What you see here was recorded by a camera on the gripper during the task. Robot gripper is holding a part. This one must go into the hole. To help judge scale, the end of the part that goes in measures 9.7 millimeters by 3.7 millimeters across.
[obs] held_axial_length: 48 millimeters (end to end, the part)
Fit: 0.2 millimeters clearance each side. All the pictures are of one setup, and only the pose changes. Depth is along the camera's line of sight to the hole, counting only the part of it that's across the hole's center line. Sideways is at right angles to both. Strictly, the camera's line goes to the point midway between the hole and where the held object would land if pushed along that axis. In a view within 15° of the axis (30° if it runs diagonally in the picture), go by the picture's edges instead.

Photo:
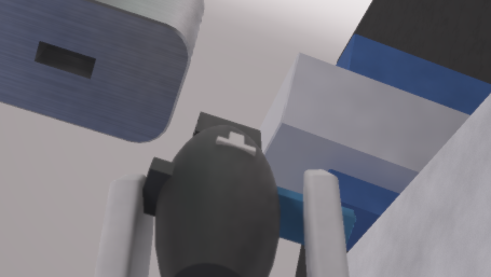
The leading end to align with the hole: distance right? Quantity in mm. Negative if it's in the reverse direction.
-29
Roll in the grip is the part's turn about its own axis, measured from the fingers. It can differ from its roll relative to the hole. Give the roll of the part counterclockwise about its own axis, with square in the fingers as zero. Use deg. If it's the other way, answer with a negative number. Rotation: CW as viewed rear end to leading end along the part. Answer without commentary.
-20
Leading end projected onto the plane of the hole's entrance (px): (230, 93)
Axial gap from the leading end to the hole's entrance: 16 mm

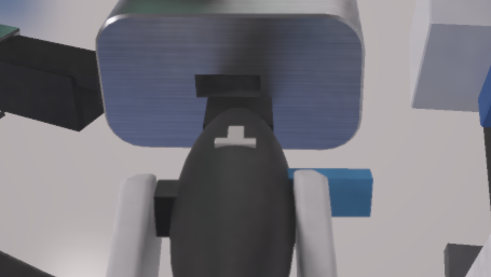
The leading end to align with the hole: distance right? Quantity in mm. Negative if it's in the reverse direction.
-2
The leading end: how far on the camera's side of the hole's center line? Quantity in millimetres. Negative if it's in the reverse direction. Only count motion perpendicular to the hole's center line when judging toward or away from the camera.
-2
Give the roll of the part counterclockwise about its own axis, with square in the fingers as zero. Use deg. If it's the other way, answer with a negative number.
-2
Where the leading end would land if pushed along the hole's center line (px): (240, 102)
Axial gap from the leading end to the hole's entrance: 1 mm

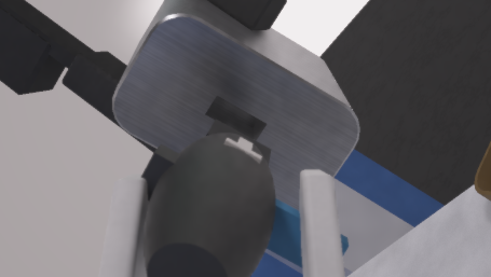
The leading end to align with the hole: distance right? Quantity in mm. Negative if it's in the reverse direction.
0
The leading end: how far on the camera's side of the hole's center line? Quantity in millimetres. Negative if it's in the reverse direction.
0
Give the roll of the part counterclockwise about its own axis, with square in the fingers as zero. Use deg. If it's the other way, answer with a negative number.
-30
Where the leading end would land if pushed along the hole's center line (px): (236, 118)
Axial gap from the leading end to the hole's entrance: 11 mm

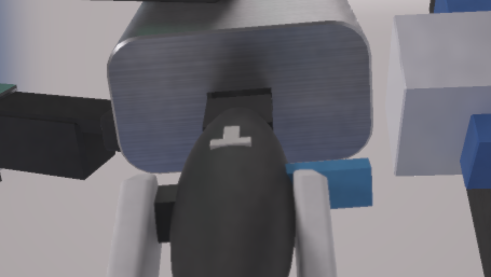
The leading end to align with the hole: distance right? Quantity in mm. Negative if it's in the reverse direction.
0
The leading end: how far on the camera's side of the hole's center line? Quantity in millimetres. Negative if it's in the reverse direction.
0
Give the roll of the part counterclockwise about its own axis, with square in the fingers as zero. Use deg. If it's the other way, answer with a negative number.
3
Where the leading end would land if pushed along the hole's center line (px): (240, 102)
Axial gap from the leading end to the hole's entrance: 2 mm

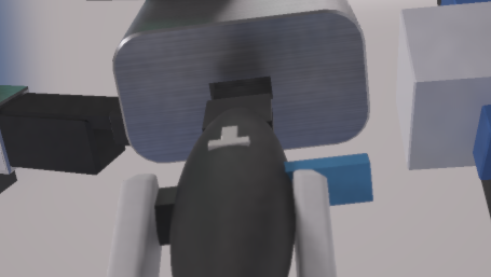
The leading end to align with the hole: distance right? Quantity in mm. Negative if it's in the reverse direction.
0
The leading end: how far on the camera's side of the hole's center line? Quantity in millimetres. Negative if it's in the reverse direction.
0
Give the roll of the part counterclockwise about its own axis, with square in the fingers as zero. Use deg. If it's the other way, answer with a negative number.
6
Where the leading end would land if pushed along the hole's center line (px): (241, 91)
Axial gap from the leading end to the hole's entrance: 7 mm

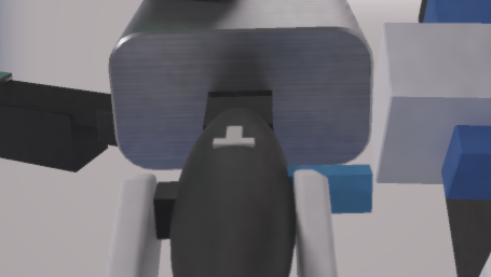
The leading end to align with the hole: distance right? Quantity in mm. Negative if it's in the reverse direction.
0
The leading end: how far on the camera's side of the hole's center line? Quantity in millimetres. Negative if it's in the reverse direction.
0
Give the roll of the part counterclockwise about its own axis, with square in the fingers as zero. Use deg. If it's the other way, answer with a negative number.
0
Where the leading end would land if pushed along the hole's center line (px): (240, 102)
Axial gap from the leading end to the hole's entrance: 2 mm

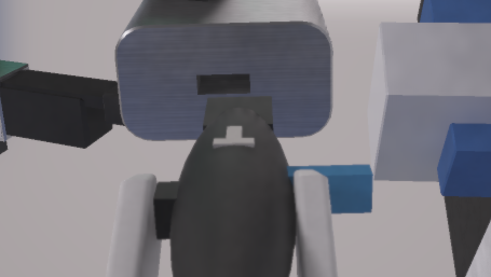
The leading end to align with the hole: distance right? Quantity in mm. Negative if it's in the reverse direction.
-3
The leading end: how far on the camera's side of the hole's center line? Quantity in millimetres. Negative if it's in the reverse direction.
6
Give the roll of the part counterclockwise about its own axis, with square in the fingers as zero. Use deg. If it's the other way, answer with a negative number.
0
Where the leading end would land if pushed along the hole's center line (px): (242, 56)
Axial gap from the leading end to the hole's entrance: 24 mm

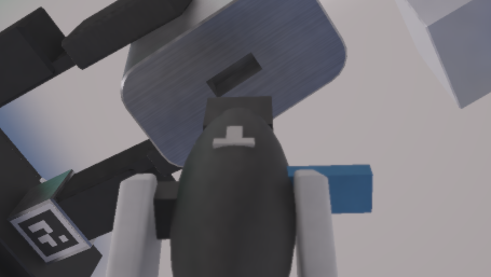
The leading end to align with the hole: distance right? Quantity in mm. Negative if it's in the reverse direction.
1
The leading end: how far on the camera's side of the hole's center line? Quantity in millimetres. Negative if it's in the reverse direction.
2
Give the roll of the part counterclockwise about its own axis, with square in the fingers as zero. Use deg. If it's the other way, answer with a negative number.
0
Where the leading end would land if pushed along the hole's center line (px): (228, 66)
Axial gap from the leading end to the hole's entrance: 23 mm
